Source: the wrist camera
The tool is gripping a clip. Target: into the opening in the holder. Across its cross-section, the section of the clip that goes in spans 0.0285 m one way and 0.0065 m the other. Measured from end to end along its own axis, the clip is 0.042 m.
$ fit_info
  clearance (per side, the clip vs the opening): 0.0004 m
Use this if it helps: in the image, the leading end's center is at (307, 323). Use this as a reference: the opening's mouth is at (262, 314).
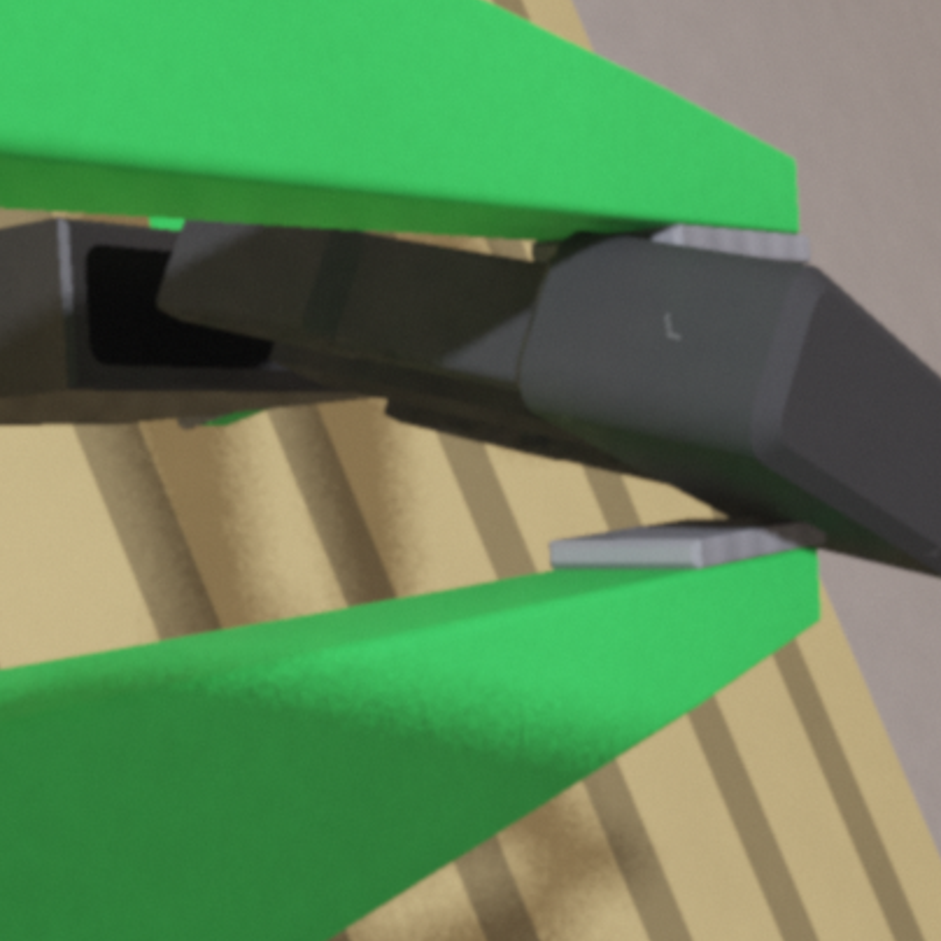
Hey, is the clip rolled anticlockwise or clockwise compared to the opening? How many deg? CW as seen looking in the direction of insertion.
clockwise, 16 degrees
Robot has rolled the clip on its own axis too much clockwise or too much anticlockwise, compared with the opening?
clockwise
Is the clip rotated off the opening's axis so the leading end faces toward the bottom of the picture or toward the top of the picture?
up
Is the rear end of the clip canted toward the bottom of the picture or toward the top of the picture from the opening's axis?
down
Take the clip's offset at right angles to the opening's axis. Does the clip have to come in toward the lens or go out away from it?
out
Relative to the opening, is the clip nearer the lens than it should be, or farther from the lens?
Nearer
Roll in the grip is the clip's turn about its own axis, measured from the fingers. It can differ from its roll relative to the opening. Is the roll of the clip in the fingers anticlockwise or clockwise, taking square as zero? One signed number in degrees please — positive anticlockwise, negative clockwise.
-18
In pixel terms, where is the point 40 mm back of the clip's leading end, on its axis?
(876, 439)
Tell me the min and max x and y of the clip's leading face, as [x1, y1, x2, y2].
[154, 201, 434, 425]
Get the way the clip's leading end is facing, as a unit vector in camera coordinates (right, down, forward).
[-0.83, -0.19, 0.52]
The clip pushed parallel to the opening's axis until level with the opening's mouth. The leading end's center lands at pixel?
(257, 330)
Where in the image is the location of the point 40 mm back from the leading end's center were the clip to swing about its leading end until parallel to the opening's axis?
(880, 246)
